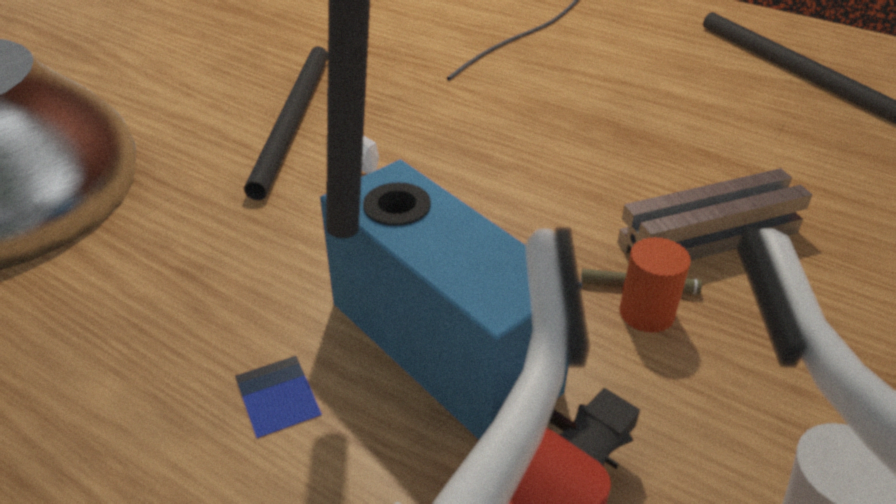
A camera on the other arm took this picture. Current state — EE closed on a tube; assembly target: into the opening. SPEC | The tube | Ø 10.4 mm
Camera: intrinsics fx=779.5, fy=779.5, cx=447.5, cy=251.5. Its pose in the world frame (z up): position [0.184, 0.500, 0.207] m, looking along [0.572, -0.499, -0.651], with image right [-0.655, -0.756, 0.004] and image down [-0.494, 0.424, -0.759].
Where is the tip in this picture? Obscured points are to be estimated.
(342, 227)
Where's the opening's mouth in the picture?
(396, 201)
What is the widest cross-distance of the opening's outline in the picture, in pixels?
39 px
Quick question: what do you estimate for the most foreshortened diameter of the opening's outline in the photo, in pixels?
24 px
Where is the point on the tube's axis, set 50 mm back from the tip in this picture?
(346, 91)
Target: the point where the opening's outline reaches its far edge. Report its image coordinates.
(395, 190)
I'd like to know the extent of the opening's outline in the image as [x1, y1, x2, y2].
[377, 190, 416, 214]
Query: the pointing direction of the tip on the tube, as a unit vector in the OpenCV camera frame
[-0.12, 0.71, 0.69]
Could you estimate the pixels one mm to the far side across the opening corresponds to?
1.8
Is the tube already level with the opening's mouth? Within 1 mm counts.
Yes
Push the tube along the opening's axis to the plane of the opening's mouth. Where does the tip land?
(342, 229)
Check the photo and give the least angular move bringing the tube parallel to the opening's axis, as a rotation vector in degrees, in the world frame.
[-3, 7, 0]
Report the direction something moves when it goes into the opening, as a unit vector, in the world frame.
[0.00, 0.00, -1.00]
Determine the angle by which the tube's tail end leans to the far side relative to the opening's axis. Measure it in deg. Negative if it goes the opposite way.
-4
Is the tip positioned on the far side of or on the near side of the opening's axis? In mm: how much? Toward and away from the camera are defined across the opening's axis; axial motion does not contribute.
Near side, 12.4 mm
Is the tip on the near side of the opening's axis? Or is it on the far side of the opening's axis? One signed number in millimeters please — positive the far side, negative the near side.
-12.4
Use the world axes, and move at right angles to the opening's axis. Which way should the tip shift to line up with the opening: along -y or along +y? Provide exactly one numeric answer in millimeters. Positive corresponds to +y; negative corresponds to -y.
-21.9
